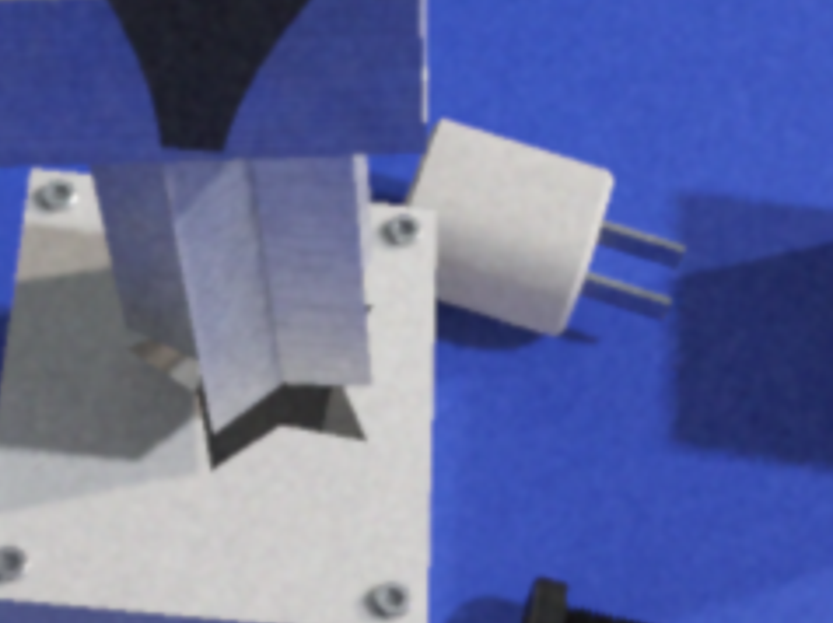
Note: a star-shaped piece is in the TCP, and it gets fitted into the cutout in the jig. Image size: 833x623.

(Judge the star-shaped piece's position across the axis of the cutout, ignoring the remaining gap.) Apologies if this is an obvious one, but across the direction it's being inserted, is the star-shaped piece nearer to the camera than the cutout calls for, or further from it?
further
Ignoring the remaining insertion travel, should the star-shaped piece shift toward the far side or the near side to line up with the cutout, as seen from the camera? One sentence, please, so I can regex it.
It should shift toward the near side.
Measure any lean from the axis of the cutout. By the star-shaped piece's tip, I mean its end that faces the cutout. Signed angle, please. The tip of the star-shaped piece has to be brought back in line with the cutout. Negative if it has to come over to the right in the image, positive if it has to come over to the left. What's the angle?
11°
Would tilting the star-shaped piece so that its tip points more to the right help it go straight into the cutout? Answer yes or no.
no
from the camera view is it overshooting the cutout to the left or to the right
to the left
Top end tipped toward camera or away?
away
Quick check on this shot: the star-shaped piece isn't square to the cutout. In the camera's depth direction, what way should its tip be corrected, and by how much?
Away from the camera, 4°
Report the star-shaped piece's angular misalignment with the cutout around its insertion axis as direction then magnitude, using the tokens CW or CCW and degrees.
CCW 2
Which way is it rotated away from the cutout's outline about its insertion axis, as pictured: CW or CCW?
CCW
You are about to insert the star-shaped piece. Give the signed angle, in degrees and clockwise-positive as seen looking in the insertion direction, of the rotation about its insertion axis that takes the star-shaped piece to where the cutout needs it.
+2°
